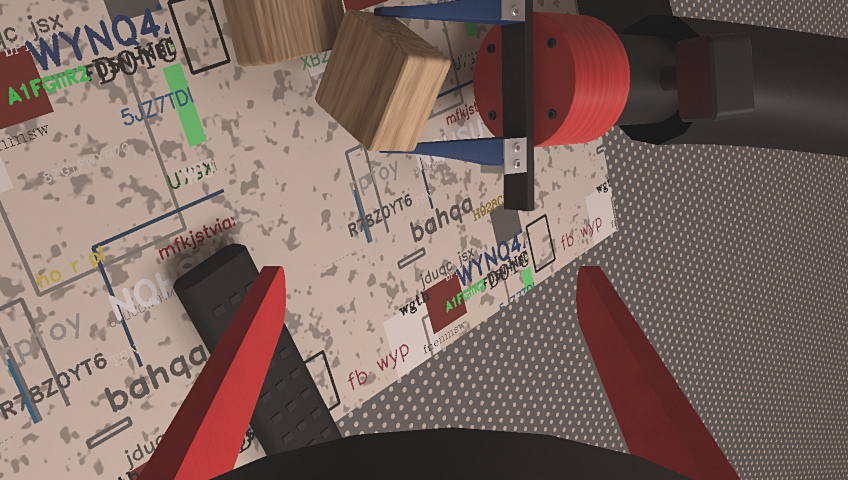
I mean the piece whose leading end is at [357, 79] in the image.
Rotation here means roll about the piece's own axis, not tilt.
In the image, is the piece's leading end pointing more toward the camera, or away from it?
toward
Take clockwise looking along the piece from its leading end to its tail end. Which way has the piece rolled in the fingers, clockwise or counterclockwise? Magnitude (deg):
31 deg clockwise
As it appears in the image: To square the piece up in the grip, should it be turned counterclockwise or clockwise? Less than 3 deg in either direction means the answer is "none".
counterclockwise
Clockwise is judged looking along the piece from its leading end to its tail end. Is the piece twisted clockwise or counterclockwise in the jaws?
clockwise
